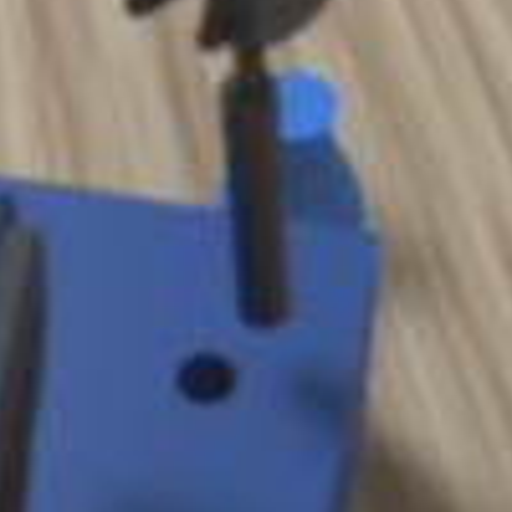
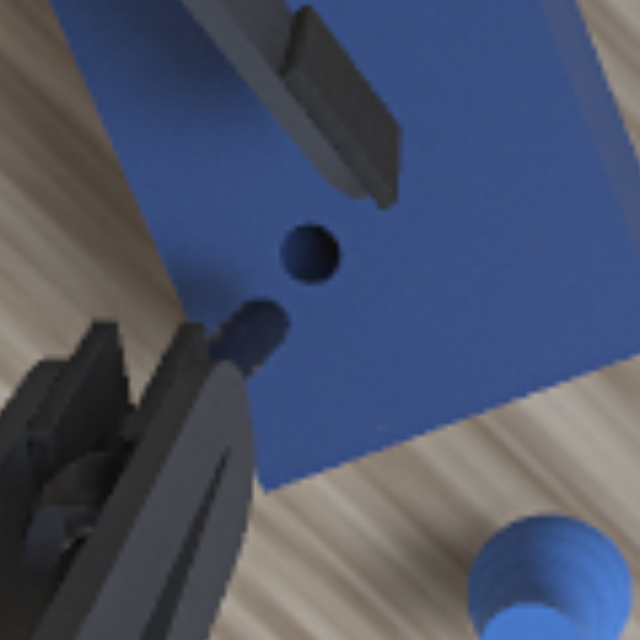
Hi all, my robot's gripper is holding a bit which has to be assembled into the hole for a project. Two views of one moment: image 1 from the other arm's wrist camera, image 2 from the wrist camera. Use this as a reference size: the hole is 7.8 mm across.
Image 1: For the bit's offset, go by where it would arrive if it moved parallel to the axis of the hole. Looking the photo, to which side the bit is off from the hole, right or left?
Right

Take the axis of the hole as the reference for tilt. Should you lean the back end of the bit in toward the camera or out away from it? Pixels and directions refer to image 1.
toward

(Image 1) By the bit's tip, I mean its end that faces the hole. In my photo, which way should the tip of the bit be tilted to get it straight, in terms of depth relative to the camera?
Away from the camera

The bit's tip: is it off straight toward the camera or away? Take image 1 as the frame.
Toward, by 1.8°.

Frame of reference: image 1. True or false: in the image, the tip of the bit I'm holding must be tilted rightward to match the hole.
False

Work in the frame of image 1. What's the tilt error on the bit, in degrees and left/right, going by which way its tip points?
2.2° right

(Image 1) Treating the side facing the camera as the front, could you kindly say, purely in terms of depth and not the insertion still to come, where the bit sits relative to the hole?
Behind it
